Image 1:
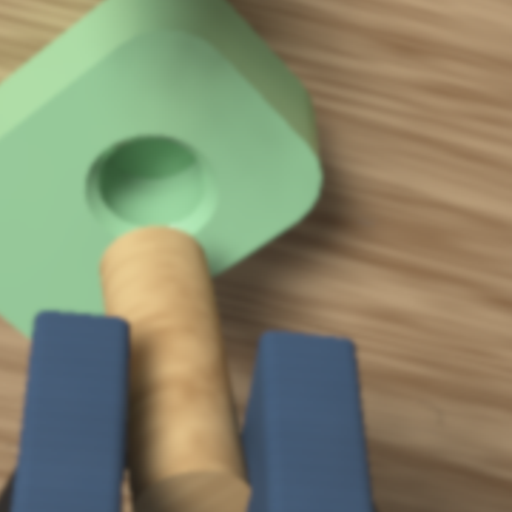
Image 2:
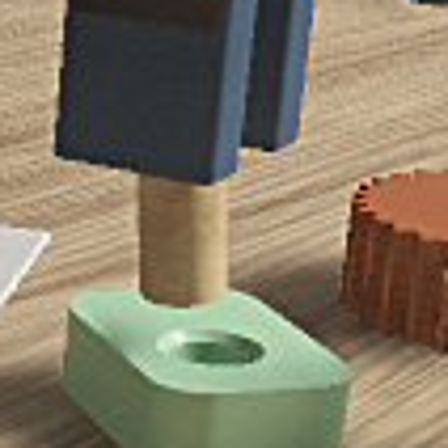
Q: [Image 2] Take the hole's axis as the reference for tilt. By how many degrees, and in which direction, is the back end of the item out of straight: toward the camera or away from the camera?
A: 6.1°, toward the camera
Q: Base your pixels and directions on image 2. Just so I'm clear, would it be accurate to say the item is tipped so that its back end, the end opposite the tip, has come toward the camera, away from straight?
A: Yes
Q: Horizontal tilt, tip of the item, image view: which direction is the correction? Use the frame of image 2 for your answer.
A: Left
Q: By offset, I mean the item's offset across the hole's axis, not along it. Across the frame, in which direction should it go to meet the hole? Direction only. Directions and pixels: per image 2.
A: right
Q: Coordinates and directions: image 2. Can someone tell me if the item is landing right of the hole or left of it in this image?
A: It's landing left of it.
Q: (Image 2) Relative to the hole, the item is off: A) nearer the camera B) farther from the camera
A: B
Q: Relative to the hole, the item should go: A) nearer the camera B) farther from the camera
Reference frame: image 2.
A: A
